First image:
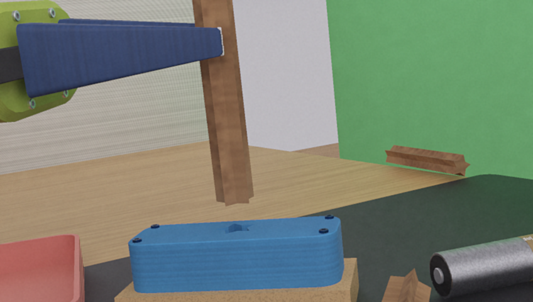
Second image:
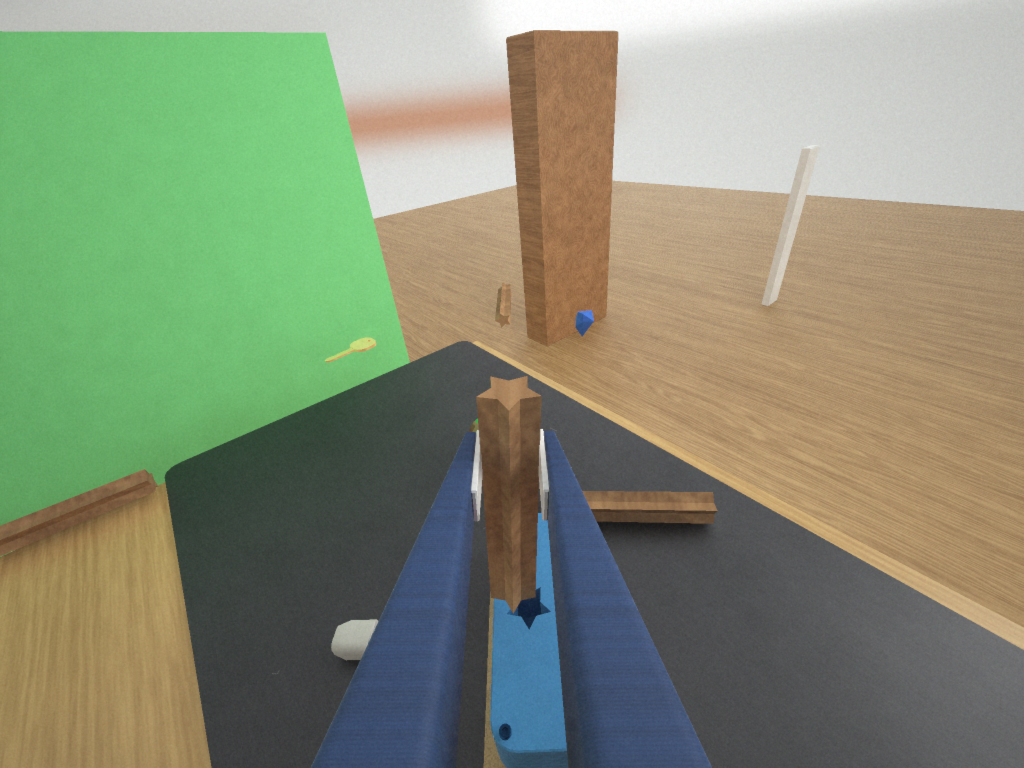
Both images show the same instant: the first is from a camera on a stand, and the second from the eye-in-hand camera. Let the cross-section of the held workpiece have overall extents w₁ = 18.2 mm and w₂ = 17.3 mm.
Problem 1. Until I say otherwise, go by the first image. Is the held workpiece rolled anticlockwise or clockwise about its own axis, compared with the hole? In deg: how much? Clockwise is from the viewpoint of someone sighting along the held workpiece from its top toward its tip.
0°

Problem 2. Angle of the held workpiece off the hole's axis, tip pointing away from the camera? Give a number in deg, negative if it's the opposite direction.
4

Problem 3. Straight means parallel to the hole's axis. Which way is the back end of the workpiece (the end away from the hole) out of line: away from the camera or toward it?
Toward it

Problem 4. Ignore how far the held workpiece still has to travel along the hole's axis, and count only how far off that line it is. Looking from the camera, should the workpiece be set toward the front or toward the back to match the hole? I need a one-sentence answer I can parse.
It should be set toward the front.

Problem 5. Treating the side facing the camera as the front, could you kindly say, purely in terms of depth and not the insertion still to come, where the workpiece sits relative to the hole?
Behind it
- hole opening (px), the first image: (235, 228)
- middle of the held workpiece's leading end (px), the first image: (235, 200)
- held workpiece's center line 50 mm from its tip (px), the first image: (223, 96)
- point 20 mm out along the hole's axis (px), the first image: (231, 186)
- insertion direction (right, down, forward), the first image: [0.10, 0.98, 0.14]
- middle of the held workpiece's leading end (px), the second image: (513, 590)
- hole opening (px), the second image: (528, 605)
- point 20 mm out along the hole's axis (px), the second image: (525, 579)
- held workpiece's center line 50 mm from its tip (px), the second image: (511, 508)
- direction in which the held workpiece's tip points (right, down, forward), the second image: [0.01, 0.84, 0.55]
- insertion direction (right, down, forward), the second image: [0.08, 0.83, 0.55]
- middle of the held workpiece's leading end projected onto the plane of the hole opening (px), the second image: (515, 606)
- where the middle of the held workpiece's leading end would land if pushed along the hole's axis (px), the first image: (238, 225)
